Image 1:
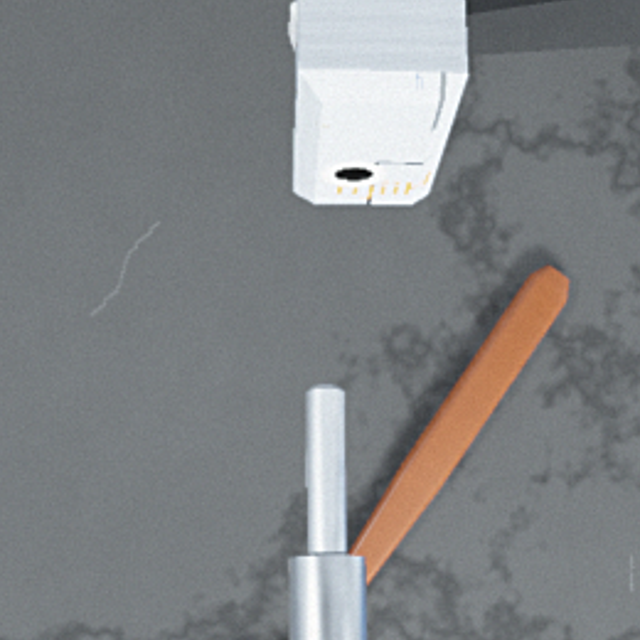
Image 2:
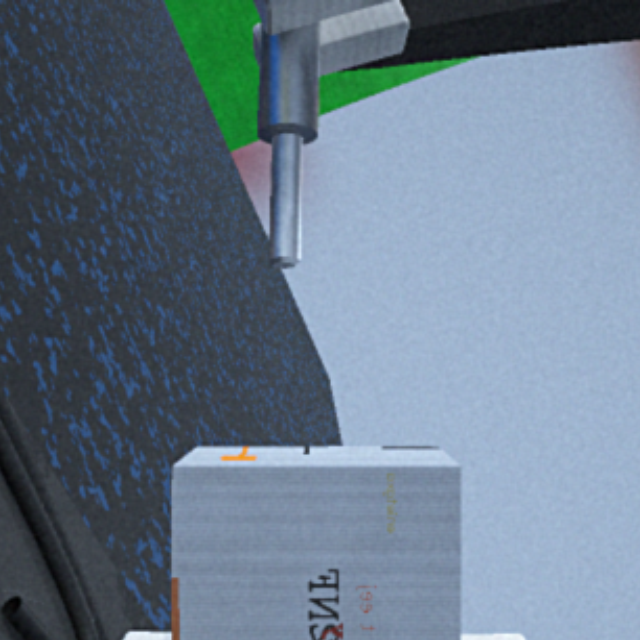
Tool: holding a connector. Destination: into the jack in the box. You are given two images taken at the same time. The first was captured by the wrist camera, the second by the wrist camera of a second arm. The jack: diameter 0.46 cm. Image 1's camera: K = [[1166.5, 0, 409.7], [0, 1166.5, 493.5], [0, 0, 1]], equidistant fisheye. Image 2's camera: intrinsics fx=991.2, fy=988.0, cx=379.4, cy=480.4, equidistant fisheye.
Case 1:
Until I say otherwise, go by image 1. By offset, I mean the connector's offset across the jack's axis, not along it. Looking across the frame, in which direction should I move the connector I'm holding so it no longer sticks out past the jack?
To the right.
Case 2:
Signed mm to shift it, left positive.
-3.2 mm
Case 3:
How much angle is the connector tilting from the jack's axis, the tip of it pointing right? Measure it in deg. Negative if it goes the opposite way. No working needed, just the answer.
0
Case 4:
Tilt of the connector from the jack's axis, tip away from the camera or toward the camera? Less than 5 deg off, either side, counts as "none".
none
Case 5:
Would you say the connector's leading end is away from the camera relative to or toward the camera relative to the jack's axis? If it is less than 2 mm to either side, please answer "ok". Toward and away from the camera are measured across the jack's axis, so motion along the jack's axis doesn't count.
ok
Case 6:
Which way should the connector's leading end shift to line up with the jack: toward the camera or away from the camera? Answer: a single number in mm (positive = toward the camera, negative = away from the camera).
0.3
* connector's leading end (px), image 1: (325, 386)
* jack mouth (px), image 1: (353, 174)
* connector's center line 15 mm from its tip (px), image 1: (326, 529)
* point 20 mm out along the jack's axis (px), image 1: (355, 349)
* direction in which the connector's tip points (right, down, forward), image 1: [-0.02, -0.99, 0.12]
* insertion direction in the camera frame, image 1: [-0.02, -0.99, 0.12]
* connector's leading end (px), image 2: (284, 265)
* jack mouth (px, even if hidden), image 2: (283, 452)
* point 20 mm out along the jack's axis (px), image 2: (285, 289)
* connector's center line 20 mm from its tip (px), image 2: (287, 121)
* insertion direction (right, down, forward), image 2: [0.00, 1.00, -0.06]
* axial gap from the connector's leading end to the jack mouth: 24.0 mm
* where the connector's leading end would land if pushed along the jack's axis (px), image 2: (281, 454)
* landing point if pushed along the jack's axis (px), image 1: (324, 175)
